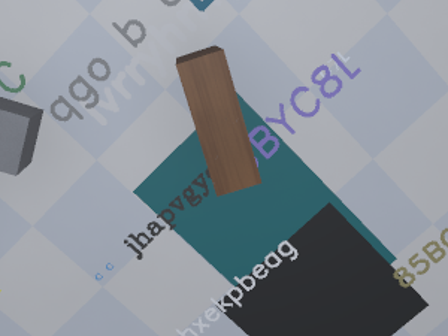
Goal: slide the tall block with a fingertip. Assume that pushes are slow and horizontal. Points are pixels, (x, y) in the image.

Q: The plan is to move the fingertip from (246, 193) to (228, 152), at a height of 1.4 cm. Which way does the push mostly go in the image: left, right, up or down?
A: up

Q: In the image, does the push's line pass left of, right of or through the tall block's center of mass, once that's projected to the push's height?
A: Through it

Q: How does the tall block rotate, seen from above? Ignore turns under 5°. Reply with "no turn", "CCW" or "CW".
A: no turn
